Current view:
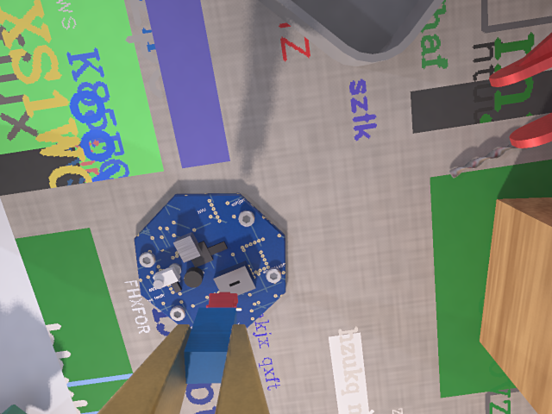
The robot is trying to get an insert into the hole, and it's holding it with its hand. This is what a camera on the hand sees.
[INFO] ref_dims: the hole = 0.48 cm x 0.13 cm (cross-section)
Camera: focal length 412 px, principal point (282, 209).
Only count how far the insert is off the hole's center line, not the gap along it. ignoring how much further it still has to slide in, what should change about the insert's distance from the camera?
make it farther
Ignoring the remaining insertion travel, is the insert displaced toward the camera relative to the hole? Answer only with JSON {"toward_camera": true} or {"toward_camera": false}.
{"toward_camera": true}
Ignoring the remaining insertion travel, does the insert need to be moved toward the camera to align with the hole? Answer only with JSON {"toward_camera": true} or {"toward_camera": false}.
{"toward_camera": false}
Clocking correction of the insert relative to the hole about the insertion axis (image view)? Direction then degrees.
CCW 23.8 deg
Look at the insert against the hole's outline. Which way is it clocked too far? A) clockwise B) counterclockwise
A
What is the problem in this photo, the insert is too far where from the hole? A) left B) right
A
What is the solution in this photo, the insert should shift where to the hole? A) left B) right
B
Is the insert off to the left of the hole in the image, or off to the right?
It's off to the left.
